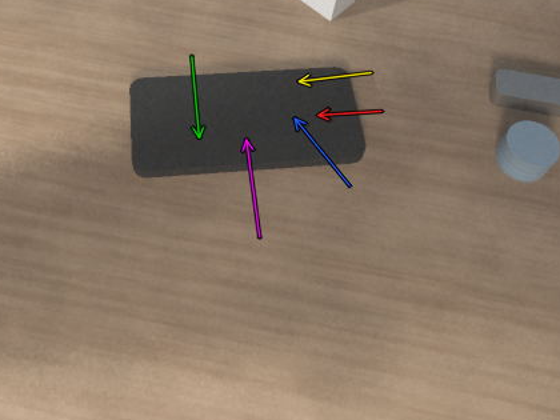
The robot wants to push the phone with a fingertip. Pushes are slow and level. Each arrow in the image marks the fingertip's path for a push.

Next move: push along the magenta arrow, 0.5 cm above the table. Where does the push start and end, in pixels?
From (259, 237) to (246, 140)

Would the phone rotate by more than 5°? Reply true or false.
false
